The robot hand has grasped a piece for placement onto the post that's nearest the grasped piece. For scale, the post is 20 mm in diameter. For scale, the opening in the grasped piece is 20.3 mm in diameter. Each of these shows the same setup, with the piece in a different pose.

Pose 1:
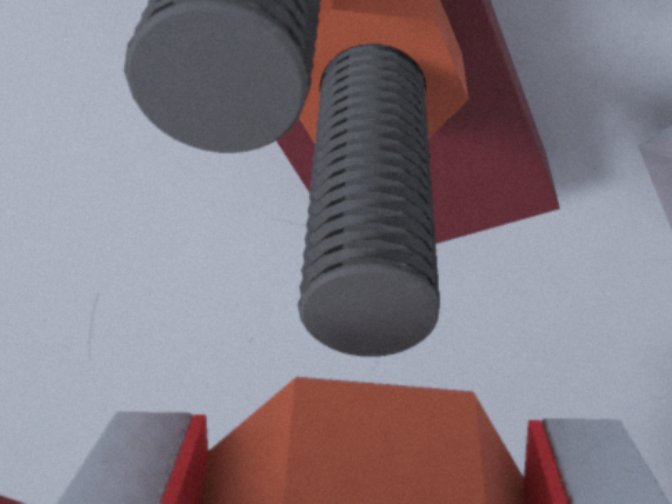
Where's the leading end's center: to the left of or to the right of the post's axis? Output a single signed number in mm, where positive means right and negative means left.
0.0
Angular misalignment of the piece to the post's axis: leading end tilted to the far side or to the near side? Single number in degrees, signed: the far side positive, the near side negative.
0
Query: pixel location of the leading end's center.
(367, 462)
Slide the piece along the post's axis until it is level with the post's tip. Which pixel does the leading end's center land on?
(369, 317)

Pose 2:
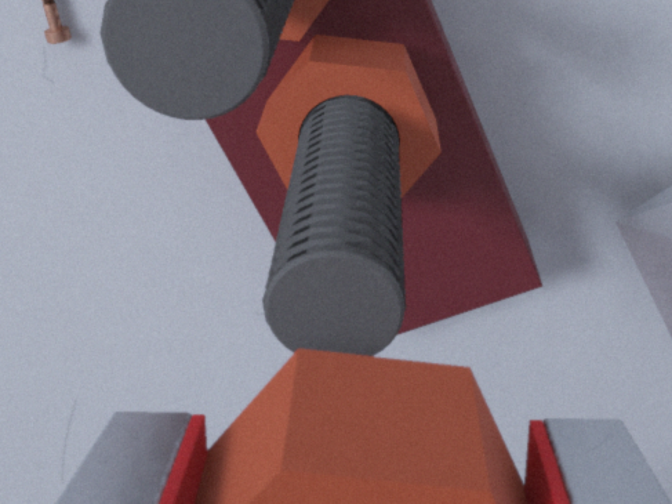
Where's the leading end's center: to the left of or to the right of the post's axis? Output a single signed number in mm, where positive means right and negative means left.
5.1
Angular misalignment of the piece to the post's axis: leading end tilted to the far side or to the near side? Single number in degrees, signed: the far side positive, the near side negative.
2
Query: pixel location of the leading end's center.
(366, 465)
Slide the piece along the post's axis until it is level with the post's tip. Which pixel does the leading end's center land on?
(368, 347)

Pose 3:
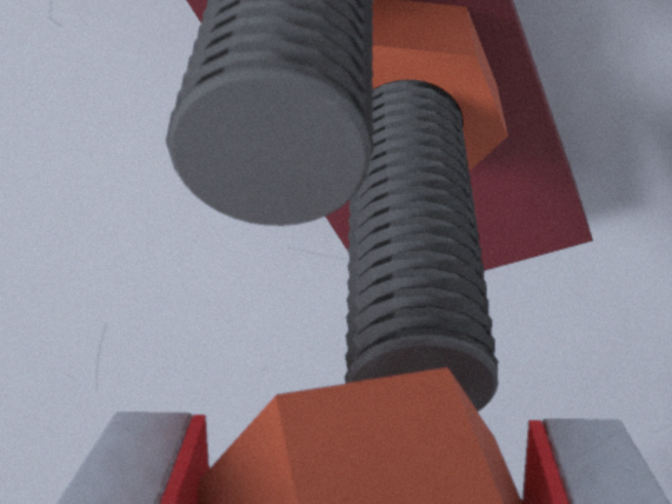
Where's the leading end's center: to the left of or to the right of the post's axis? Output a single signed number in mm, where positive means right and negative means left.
-9.2
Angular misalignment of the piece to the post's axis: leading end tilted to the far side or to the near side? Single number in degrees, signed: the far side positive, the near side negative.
-1
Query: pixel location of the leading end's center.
(348, 461)
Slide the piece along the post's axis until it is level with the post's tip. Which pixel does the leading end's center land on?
(349, 387)

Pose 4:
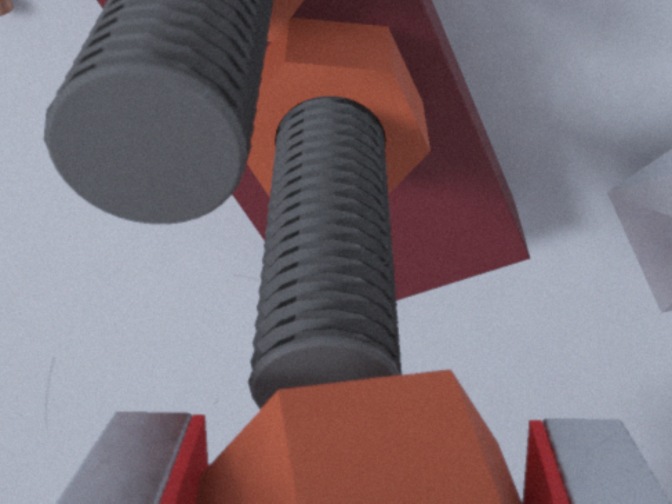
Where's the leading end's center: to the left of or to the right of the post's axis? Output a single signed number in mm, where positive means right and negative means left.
2.9
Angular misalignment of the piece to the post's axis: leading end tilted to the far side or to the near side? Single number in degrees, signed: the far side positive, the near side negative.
-2
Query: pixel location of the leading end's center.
(350, 462)
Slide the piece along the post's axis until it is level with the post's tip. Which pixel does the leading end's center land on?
(349, 389)
